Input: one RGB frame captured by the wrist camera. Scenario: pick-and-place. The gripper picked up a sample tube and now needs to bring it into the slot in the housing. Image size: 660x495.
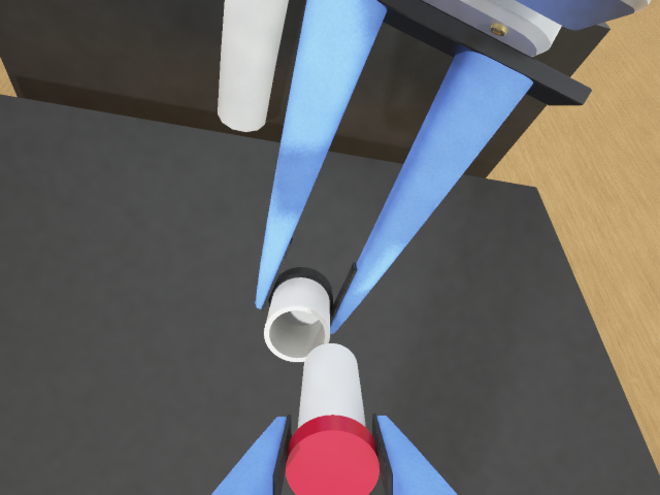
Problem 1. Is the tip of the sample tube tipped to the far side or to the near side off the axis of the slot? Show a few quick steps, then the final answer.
If it were straight, the sample tube would be seen about 38° from end-on
It's seen about 31° from end-on
Its tail end leans 38 - 31 = 7° to the near side, so its tip points to the far side
So: Far side
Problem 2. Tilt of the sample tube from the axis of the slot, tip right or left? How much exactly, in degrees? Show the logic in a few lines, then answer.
Tip at (330, 366)
50 mm back along its center line: (332, 469)
If it were straight, that would be at (332, 487)
The difference has a component of 1.1 px left
At about 3.82 px/mm, that's 1.1 / 3.82 = 0.3 mm
Its tail end leans asin(0.3 / 50) = 0° that way
So: 0°
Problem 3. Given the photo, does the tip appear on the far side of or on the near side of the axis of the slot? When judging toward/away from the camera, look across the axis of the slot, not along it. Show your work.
Tip at (330, 366), slot at (297, 334)
Gap along the axis ≈ 1.3 mm
Pushed straight in, it lands at (330, 364)
Its miss has a component of 27.8 px to the far side
Scale that way ≈ 2.23 px/mm
Offset = 27.8 / 2.23 = 12.5 mm
So: Far side
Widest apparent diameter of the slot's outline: 56 px
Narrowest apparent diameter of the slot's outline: 47 px
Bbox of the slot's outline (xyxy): [269, 310, 325, 358]
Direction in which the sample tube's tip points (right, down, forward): [-0.01, -0.25, 0.97]
